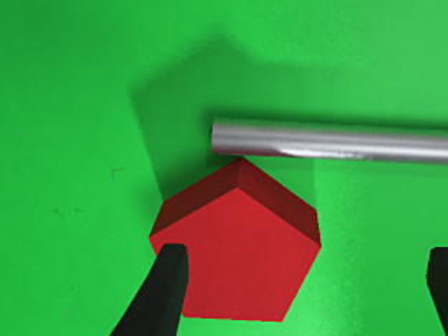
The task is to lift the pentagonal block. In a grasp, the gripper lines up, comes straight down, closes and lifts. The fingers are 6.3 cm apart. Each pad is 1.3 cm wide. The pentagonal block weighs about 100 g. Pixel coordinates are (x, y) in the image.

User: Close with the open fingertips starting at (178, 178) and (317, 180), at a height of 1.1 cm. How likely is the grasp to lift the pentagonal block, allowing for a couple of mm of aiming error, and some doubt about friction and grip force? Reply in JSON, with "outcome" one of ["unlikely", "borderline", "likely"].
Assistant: {"outcome": "unlikely"}
